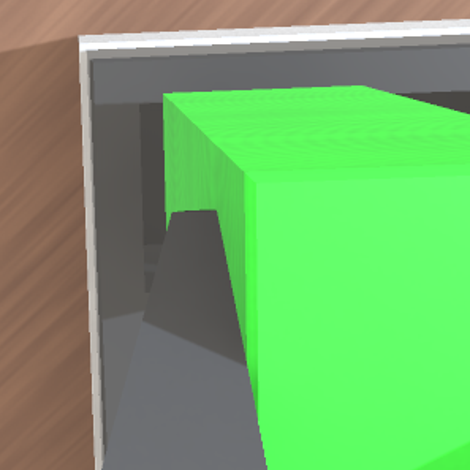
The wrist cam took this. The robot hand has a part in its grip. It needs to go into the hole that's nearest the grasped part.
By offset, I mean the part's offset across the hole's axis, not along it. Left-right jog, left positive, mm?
3 mm
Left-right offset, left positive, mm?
-3 mm
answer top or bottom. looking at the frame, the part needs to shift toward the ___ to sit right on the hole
bottom
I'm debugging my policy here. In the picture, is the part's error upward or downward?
Upward
